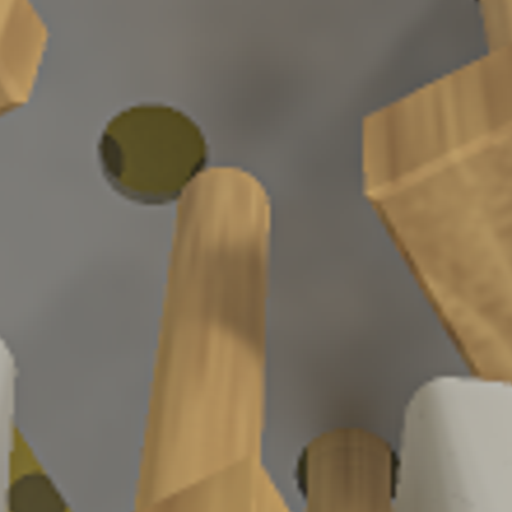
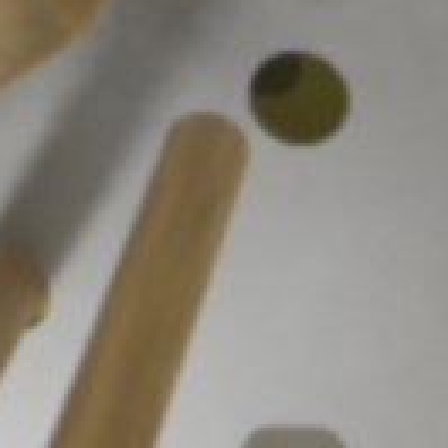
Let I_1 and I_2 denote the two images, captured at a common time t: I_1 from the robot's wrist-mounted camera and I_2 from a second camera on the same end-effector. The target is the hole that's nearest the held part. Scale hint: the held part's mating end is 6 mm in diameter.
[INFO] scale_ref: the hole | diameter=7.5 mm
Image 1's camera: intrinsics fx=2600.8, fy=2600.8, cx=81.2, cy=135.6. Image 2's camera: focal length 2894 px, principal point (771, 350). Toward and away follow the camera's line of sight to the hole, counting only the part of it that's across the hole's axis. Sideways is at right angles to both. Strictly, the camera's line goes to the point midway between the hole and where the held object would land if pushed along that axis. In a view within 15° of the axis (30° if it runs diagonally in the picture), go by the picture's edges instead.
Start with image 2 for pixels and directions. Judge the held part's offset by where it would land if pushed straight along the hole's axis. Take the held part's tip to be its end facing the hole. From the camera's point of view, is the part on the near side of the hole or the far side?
The far side.
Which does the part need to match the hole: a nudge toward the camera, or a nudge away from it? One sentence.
It needs a nudge toward the camera.
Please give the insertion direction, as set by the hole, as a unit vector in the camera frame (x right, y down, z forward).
[-0.01, -0.43, 0.90]
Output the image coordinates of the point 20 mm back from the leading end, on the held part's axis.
(157, 288)
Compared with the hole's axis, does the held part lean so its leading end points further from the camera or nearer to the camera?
Nearer
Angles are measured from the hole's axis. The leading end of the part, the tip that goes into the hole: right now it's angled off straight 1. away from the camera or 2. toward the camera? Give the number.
2
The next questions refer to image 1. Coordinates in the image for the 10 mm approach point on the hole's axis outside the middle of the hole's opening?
(142, 212)
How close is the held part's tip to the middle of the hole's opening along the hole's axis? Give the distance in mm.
9.4 mm
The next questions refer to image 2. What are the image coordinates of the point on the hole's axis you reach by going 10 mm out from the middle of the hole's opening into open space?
(279, 149)
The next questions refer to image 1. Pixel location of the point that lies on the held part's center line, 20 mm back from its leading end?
(213, 319)
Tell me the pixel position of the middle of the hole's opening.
(152, 154)
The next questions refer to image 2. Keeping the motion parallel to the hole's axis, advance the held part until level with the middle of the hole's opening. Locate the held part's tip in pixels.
(227, 102)
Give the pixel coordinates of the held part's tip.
(207, 149)
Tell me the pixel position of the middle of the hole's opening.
(298, 98)
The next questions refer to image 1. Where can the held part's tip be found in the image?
(223, 210)
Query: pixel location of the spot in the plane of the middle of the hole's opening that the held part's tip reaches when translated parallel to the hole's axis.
(228, 156)
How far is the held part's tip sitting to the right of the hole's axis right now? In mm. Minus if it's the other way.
+5.2
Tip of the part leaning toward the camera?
No
